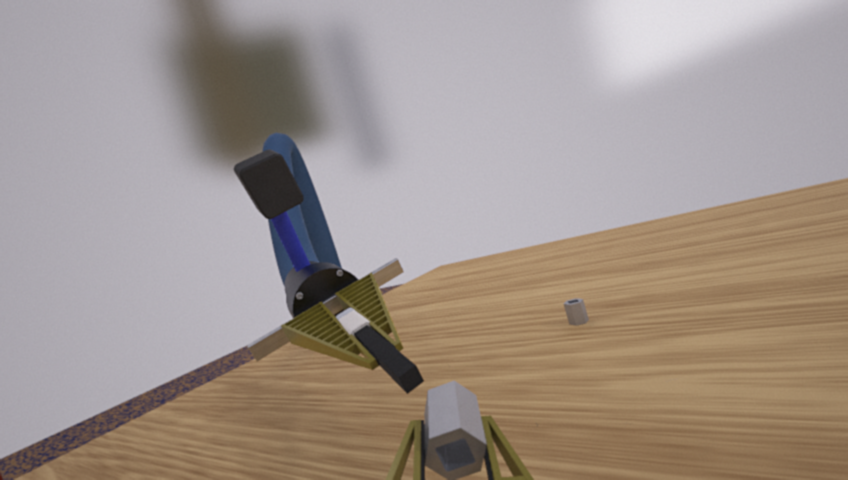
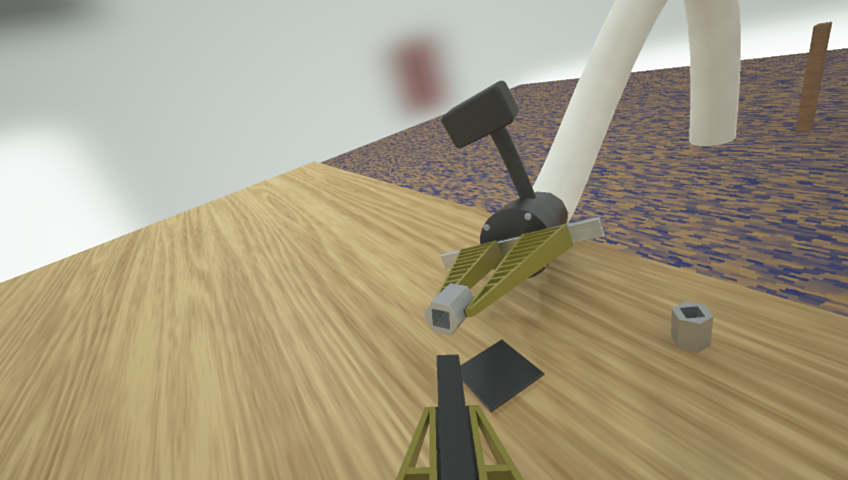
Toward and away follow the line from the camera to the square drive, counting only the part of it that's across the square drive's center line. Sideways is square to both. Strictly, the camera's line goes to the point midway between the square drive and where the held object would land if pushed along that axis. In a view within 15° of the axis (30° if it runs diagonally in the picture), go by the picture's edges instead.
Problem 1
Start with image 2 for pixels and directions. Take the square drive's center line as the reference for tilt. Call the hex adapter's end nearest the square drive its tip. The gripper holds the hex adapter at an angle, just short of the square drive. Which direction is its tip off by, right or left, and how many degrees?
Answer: Left, 29 degrees

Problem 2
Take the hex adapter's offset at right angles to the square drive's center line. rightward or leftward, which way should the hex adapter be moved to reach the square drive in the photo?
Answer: rightward

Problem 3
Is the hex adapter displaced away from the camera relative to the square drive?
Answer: No

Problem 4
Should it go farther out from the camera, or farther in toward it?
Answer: Farther out from the camera, 4 mm.

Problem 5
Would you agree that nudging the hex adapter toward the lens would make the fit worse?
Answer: Yes
